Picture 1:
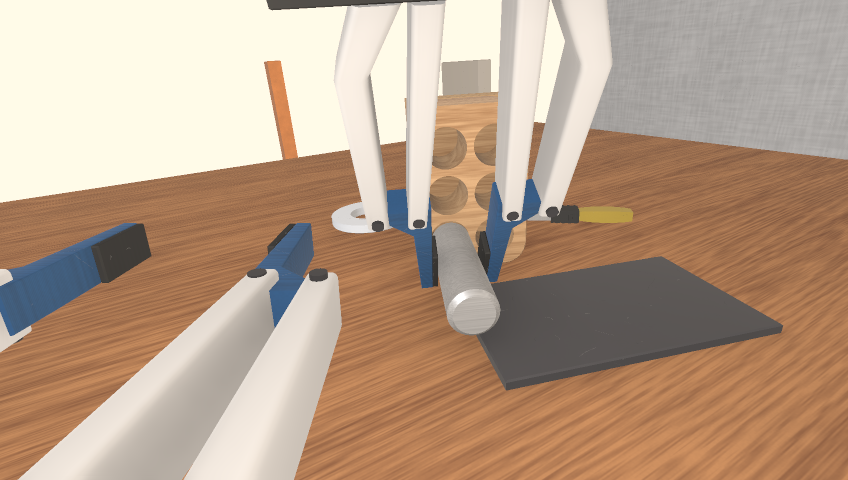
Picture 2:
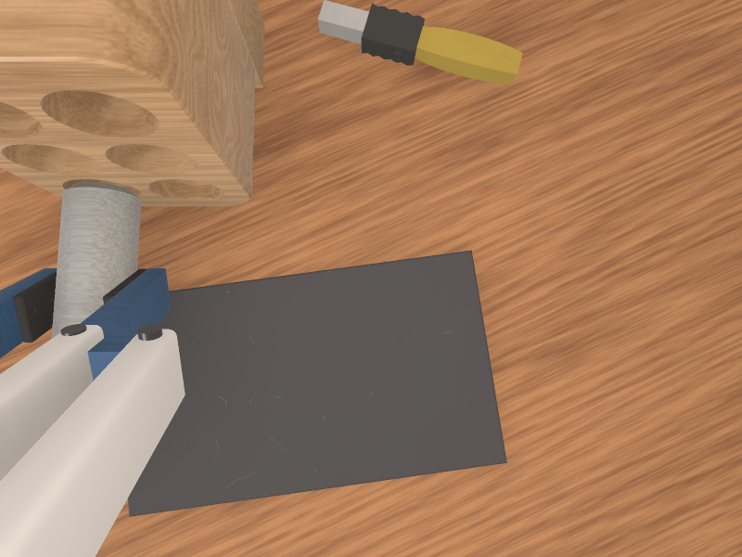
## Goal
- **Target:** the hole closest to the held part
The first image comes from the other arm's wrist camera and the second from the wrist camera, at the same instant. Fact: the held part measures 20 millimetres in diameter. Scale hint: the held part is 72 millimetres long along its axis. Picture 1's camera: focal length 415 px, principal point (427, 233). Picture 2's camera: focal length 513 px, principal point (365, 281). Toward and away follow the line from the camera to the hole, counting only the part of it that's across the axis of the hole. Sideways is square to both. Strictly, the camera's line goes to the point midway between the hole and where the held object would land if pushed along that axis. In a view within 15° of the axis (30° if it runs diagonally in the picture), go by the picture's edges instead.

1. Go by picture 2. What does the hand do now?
It's lined up and straight, so guide it straight in.
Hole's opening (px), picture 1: (449, 239)
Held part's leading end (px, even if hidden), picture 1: (450, 239)
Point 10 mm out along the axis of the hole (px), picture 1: (452, 247)
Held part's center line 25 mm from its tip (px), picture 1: (456, 259)
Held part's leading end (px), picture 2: (103, 191)
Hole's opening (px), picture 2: (103, 190)
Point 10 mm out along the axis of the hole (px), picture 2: (101, 224)
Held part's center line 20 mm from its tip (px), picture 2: (99, 259)
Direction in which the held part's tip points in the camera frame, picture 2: [0.00, -0.99, 0.13]
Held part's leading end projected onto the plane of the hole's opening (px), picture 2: (103, 190)
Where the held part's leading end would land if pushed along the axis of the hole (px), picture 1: (450, 239)
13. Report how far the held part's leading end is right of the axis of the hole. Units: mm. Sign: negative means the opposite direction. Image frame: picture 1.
0.1
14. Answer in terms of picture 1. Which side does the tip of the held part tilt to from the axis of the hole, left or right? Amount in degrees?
0°
